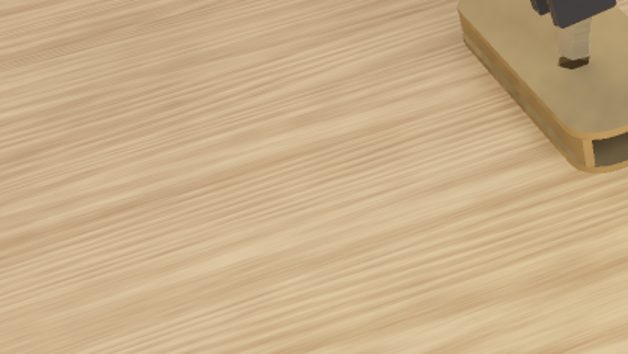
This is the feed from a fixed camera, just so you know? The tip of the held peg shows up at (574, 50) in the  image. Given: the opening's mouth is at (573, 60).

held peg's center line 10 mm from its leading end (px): (575, 25)

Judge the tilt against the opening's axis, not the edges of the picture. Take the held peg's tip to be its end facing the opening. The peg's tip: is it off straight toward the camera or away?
Away, by 7°.

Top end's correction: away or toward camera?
away
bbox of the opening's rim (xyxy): [557, 52, 589, 69]
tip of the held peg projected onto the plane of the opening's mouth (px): (575, 60)

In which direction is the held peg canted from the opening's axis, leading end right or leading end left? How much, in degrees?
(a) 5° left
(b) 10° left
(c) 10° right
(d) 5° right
b

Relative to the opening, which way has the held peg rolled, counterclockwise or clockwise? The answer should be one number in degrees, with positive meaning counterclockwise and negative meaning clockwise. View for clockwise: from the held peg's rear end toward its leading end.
-1
